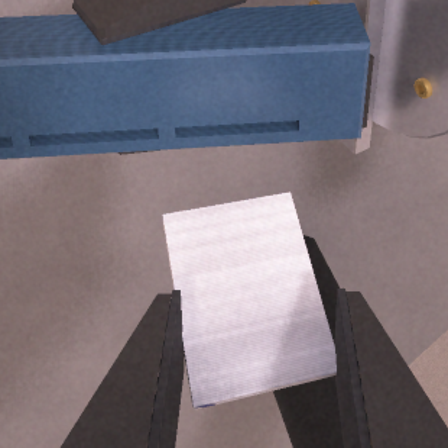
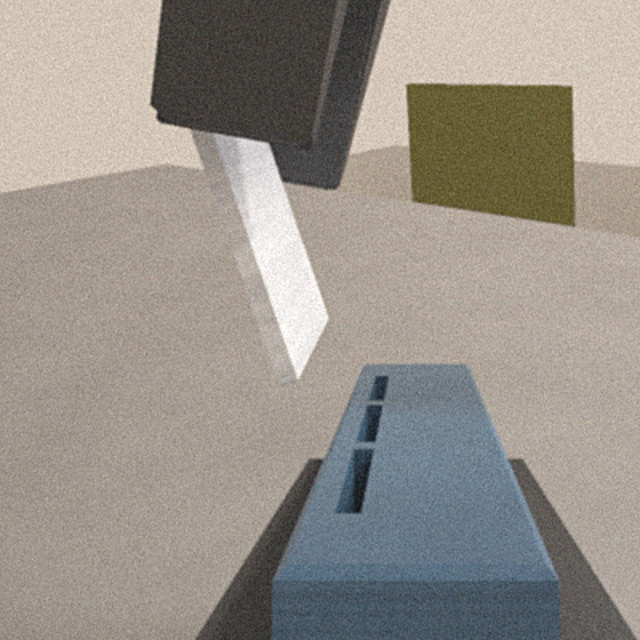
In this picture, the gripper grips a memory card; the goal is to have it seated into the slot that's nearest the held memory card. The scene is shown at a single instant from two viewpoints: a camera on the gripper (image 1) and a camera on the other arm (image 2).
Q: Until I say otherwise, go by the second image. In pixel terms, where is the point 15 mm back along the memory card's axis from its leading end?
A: (266, 230)
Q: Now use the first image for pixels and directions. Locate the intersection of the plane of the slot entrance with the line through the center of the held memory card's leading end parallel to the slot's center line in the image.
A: (223, 154)
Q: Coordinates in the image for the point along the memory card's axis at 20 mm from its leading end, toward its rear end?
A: (251, 313)
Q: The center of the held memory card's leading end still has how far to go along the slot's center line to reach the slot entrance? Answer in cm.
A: 1.39 cm
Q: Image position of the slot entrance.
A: (237, 129)
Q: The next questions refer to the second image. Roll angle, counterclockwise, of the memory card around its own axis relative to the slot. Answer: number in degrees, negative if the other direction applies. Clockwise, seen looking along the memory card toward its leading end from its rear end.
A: -2.8
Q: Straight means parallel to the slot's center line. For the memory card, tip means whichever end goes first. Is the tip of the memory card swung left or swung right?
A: It's swung right.
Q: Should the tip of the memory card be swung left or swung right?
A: It should be swung left.
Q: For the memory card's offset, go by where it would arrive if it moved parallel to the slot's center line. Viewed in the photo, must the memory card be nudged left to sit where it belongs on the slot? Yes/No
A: No
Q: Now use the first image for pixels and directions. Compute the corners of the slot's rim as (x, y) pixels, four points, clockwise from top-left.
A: (174, 127), (299, 120), (298, 130), (175, 138)
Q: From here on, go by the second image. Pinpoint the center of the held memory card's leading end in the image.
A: (307, 349)
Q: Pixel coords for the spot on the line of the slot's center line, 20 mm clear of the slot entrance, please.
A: (358, 298)
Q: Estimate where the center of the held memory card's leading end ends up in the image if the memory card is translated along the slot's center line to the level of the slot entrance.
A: (305, 469)
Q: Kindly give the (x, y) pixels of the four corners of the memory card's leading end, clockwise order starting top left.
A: (314, 324), (328, 319), (298, 380), (279, 386)
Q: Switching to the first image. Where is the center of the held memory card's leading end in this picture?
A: (227, 204)
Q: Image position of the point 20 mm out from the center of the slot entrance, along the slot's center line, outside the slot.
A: (244, 203)
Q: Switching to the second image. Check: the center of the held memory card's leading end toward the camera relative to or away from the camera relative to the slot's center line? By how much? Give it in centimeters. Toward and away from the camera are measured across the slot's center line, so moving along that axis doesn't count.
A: 0.35 cm away
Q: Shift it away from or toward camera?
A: Toward
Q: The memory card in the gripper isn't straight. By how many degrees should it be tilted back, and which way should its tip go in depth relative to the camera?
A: 7.1°, tip toward the camera
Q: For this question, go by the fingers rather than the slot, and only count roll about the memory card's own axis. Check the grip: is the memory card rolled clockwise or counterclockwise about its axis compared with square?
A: clockwise
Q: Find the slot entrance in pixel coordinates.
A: (357, 476)
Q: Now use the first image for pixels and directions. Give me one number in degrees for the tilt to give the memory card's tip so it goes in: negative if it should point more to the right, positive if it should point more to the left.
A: -7.7°
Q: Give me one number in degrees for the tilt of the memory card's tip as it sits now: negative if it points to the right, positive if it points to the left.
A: +7.7°
